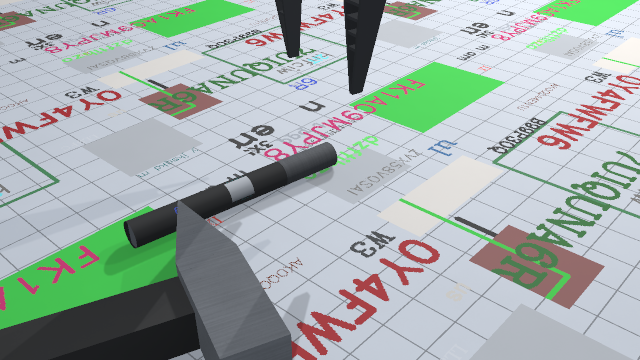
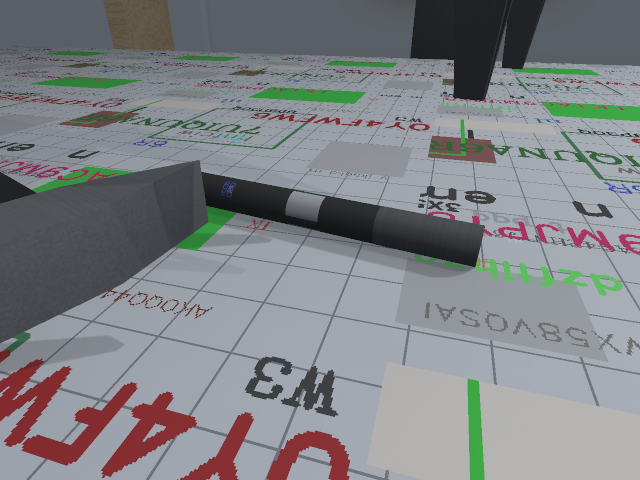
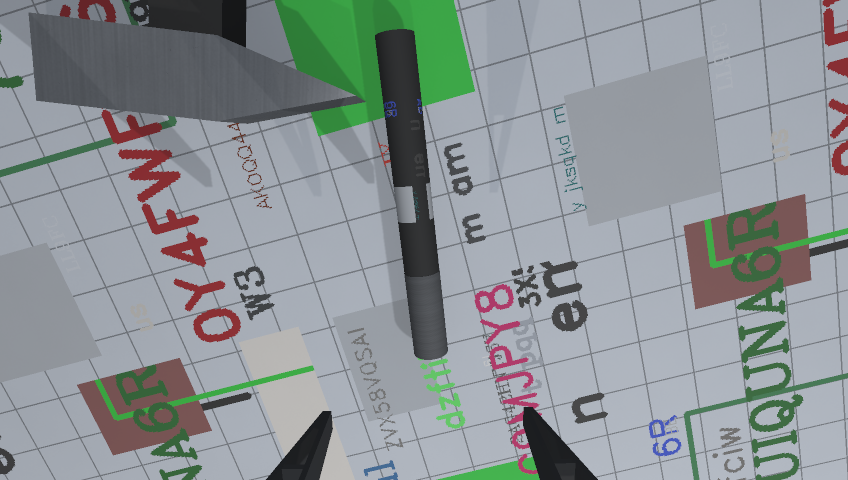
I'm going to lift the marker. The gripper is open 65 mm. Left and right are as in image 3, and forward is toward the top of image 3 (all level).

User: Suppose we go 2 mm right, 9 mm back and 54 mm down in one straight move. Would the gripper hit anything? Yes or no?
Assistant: No
